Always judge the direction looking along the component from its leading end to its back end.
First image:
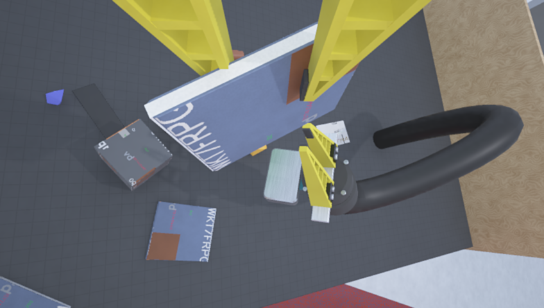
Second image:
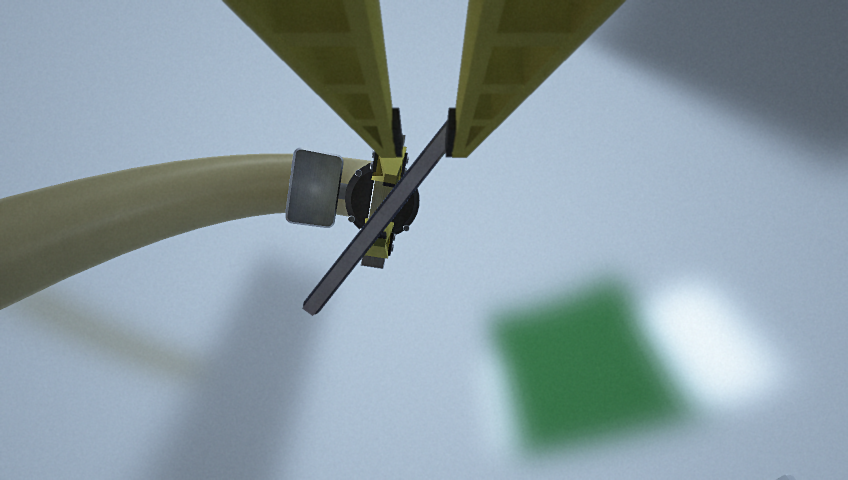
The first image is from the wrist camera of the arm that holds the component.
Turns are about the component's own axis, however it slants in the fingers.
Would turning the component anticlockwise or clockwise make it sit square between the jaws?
Anticlockwise
